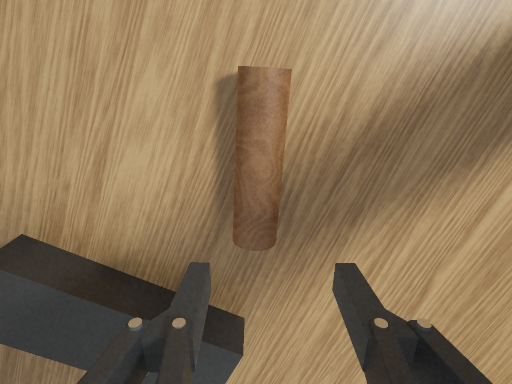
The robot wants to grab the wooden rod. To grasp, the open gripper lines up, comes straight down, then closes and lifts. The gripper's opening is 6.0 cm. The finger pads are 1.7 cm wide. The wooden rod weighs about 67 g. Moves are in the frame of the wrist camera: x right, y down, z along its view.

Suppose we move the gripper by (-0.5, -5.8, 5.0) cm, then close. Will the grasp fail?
Yes
